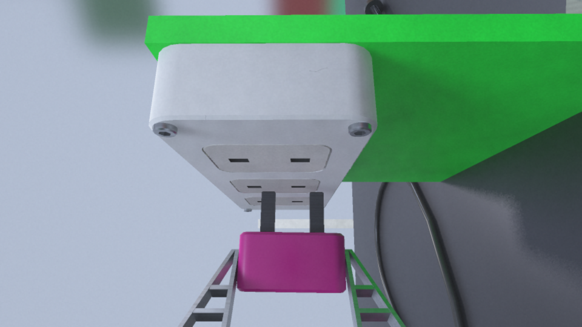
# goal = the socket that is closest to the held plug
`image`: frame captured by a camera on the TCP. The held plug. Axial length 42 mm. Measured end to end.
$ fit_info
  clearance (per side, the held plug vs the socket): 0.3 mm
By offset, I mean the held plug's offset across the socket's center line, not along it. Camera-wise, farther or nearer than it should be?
Nearer

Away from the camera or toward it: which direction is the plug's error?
Toward the camera.

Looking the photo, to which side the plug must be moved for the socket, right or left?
Left

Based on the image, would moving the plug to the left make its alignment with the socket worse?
No

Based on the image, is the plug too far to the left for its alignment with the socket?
No
